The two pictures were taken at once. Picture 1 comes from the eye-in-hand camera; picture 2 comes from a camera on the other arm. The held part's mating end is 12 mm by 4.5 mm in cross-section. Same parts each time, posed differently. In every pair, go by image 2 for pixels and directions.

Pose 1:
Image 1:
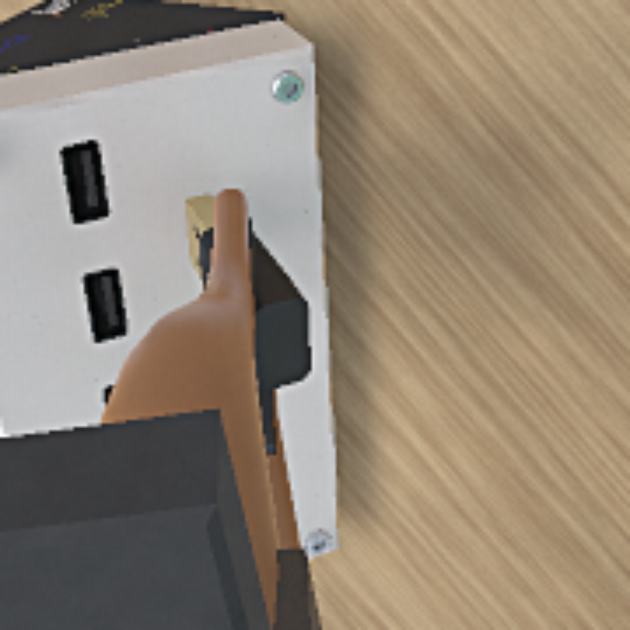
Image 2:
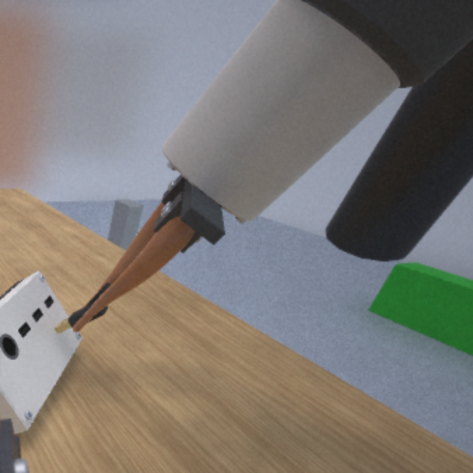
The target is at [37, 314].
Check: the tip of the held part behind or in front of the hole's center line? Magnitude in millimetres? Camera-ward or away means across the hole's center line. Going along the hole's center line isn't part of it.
behind, 14.1 mm

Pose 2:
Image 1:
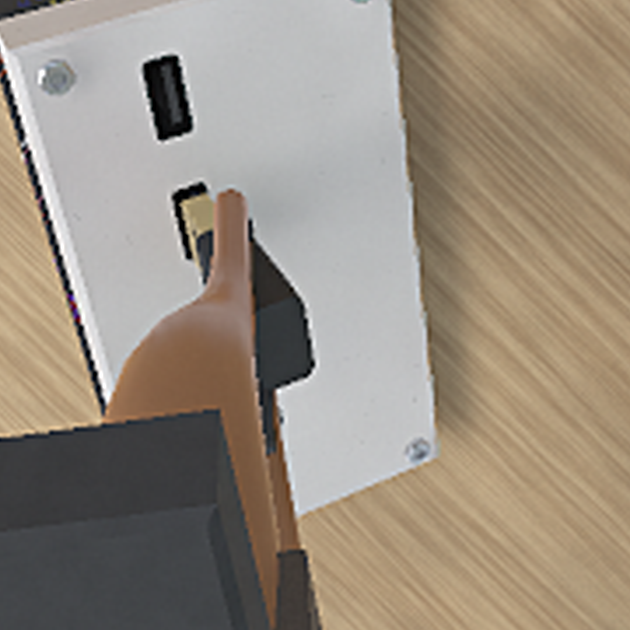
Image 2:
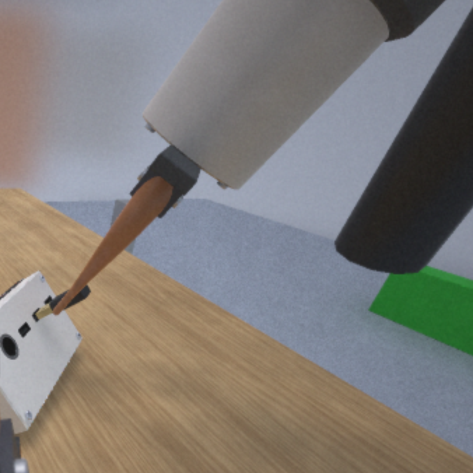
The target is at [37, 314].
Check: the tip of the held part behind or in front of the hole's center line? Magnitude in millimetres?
0.0 mm
